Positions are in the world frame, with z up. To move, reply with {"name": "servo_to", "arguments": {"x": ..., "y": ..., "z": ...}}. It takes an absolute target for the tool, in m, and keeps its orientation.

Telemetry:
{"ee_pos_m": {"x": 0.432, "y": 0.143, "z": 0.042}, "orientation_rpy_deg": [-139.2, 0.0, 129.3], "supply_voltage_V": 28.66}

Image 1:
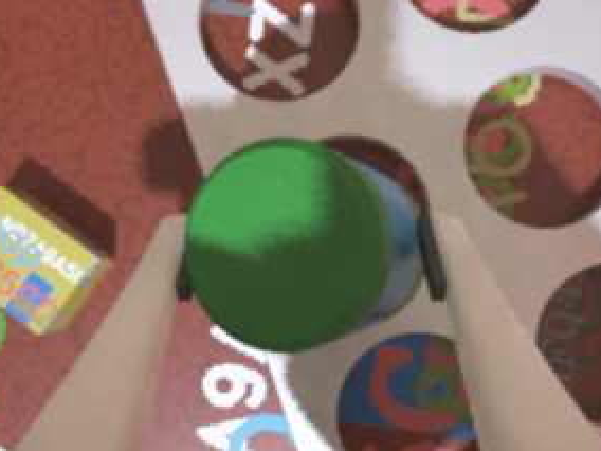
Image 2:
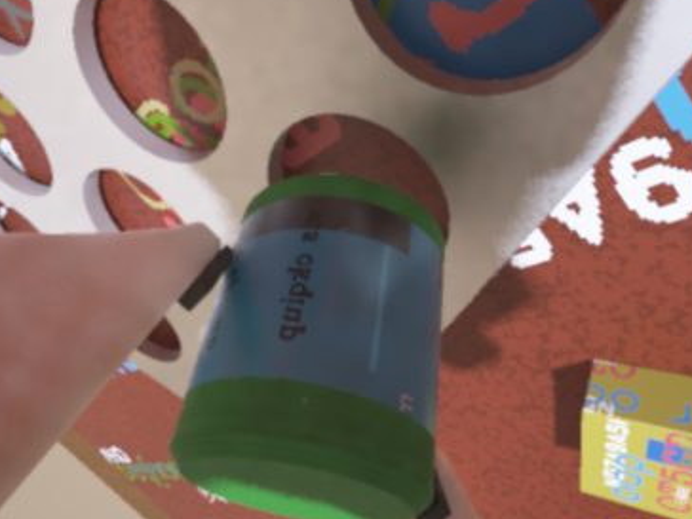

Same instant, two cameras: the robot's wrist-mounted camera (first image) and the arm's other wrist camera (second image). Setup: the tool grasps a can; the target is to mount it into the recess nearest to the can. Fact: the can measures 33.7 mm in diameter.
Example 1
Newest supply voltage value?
28.66 V
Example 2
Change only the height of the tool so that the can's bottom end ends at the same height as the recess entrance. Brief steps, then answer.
Now at {"x": 0.432, "y": 0.143, "z": 0.042}
Move by {"x": 0.000, "y": 0.000, "z": -0.016}
x: 0.432 + 0.000 = 0.432
y: 0.143 + 0.000 = 0.143
z: 0.042 - 0.016 = 0.026
Answer: {"name": "servo_to", "arguments": {"x": 0.432, "y": 0.143, "z": 0.026}}
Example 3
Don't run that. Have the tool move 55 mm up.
{"name": "servo_to", "arguments": {"x": 0.432, "y": 0.143, "z": 0.097}}
